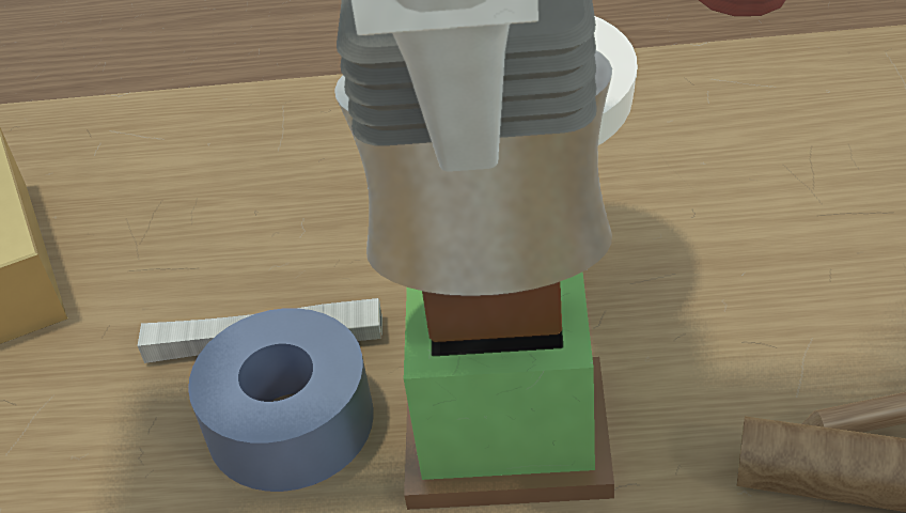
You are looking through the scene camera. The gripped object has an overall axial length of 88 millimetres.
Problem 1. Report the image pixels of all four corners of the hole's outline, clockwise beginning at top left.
[431, 294], [558, 286], [563, 348], [430, 356]

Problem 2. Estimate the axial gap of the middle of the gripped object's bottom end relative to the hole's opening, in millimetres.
4.4

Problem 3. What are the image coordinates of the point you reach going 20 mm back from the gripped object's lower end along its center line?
[488, 247]

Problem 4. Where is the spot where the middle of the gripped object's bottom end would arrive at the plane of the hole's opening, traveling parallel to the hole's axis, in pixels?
[496, 320]

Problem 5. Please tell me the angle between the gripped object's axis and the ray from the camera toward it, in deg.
43

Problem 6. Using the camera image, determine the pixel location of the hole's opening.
[496, 320]

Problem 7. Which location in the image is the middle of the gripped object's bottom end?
[494, 308]

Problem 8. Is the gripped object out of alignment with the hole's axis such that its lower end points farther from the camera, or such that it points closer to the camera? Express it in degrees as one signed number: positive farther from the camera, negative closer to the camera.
0

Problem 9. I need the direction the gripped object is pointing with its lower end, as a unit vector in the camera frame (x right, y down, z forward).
[0.09, 0.71, 0.69]
